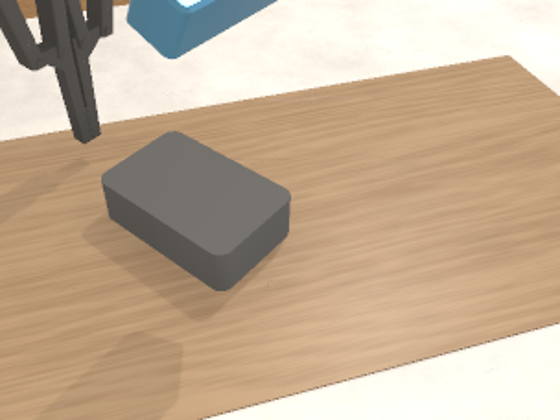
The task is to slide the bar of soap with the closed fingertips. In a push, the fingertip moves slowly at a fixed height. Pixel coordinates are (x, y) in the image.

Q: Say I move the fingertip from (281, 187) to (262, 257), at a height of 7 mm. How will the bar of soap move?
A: It slides, and turns clockwise by about 35° (seen from above).
